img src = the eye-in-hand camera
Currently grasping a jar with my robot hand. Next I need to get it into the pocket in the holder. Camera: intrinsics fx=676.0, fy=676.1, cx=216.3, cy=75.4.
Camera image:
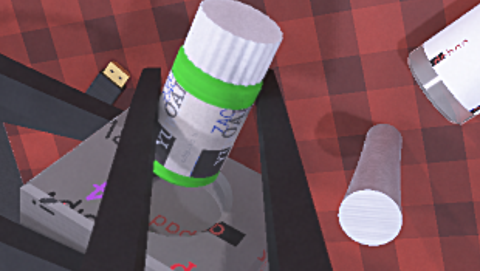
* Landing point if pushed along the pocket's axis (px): [172, 196]
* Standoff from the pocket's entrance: 12.3 mm

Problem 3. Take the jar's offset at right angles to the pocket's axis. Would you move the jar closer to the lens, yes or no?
No

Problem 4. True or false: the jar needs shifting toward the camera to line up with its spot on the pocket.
False
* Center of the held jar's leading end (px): [177, 163]
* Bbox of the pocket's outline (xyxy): [119, 155, 225, 231]
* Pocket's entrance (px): [173, 190]
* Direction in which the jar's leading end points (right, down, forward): [-0.36, 0.81, 0.45]

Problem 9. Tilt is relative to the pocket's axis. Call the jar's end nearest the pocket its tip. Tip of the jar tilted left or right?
Left

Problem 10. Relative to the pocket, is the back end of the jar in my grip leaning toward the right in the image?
Yes
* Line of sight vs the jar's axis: 55°
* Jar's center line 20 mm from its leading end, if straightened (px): [187, 105]
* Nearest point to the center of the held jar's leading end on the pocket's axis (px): [178, 158]

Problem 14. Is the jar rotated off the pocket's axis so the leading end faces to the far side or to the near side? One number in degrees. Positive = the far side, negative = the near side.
-5

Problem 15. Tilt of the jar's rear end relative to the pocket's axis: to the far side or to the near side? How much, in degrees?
Far side, 5°
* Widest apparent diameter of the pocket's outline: 107 px
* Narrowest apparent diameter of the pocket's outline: 74 px
